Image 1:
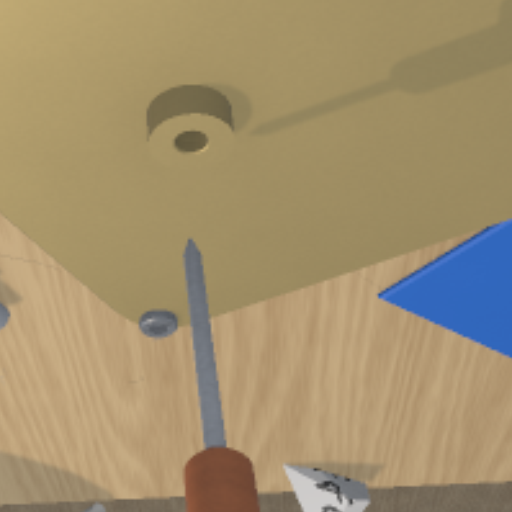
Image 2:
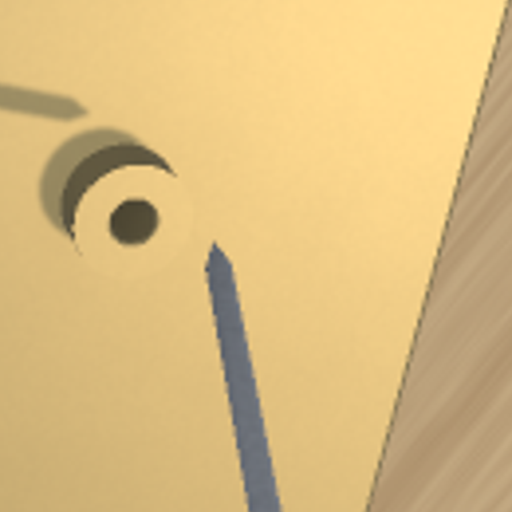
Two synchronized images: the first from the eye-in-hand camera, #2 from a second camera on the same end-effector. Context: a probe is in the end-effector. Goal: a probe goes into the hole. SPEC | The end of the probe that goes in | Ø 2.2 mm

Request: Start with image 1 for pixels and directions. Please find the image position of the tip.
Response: (190, 238)
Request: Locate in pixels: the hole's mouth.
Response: (191, 142)
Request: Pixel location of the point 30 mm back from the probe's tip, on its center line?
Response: (213, 430)
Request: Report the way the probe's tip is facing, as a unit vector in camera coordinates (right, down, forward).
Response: [0.01, -0.53, 0.85]
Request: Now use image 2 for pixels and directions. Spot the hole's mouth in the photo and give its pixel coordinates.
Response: (133, 222)
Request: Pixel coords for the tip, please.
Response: (214, 244)
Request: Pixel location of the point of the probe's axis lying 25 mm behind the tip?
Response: (255, 461)
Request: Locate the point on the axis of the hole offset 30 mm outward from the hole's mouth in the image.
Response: (241, 393)
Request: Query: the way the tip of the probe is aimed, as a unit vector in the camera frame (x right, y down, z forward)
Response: [-0.05, -0.45, 0.89]
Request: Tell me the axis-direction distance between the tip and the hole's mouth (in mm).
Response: 11.5 mm
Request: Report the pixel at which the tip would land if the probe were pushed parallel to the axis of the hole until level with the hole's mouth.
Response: (174, 189)
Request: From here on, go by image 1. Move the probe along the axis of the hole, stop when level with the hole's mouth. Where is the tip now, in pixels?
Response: (184, 166)
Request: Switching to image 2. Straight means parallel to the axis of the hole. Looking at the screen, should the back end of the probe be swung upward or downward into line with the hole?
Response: upward
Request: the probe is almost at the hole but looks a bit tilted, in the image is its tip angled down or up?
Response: its tip is angled up.
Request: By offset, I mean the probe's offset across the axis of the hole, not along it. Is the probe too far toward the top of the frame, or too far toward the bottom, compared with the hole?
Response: Too far toward the top
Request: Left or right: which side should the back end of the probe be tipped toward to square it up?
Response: Right
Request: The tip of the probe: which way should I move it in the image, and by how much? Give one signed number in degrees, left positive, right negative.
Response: 10.6°
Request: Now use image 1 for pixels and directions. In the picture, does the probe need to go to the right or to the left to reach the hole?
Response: It needs to go to the right.
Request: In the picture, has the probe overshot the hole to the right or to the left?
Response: It has overshot to the left.
